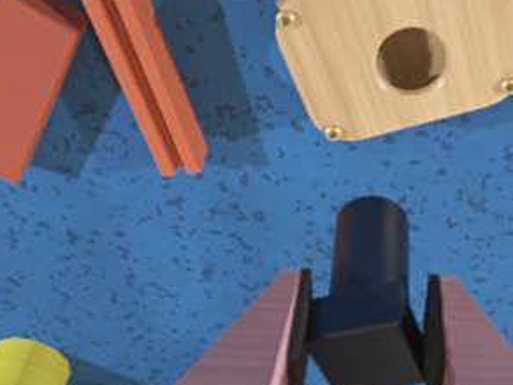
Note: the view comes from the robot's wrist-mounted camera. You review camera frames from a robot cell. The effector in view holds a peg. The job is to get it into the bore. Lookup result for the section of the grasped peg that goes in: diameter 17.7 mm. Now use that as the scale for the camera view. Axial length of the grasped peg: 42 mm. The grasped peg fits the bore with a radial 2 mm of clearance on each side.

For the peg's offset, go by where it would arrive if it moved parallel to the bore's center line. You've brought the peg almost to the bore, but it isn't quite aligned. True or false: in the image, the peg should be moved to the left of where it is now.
False

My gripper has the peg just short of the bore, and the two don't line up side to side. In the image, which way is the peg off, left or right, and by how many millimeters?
Left, 9.8 mm

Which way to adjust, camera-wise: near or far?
Near.
